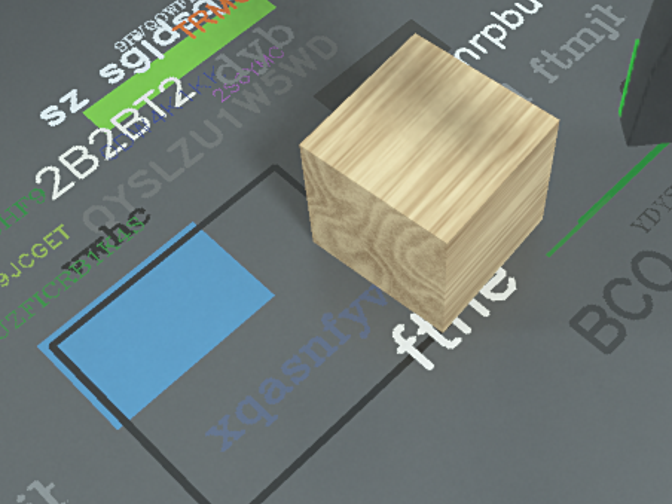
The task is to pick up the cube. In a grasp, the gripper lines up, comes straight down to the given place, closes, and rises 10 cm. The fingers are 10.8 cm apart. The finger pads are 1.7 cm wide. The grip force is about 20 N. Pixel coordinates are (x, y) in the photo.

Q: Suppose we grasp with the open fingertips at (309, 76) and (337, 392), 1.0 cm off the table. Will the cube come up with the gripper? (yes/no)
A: no
